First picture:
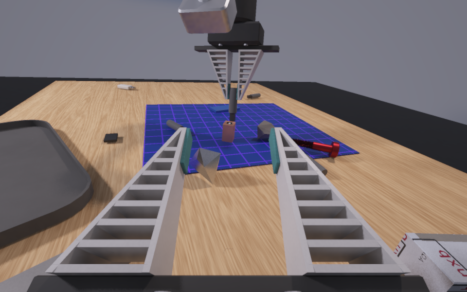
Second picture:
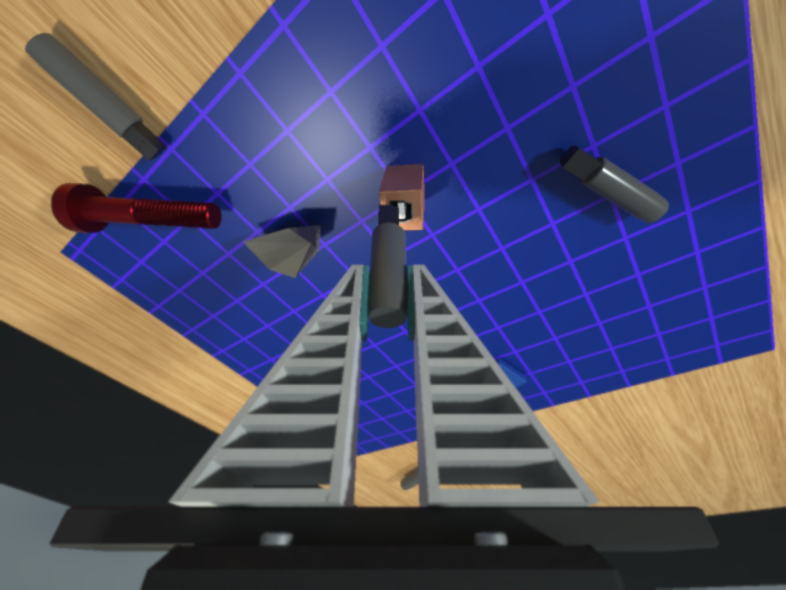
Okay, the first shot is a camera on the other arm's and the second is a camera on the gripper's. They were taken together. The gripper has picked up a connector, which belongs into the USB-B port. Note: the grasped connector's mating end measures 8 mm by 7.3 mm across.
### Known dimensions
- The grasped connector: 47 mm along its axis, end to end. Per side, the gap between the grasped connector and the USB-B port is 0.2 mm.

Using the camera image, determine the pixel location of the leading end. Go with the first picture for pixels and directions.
(232, 121)
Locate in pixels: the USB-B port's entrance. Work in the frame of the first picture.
(229, 123)
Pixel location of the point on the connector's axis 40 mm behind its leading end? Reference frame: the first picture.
(233, 93)
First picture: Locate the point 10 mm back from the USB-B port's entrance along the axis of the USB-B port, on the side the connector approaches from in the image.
(229, 116)
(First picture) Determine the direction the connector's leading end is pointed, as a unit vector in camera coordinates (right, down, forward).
[-0.05, 0.97, 0.25]
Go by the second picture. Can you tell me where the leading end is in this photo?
(389, 213)
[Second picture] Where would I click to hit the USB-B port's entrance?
(401, 211)
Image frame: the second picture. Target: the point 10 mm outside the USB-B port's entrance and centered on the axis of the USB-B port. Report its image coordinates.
(399, 224)
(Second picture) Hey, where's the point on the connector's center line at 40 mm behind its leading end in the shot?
(388, 297)
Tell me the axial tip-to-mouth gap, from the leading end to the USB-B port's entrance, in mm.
4.0 mm
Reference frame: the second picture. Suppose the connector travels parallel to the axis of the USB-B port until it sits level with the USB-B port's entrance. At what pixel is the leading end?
(390, 208)
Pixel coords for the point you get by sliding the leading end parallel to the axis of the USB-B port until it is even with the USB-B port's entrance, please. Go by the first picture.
(232, 123)
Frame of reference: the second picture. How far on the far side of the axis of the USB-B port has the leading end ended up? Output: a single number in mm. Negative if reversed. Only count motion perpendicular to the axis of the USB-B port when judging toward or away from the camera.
-0.5
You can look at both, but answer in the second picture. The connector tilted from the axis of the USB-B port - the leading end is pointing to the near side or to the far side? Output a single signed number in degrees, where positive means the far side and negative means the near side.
-10
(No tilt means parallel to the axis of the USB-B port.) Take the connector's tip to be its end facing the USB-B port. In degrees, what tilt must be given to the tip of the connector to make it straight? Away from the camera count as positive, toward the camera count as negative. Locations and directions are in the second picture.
+10°
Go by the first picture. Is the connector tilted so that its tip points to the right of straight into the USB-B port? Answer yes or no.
yes
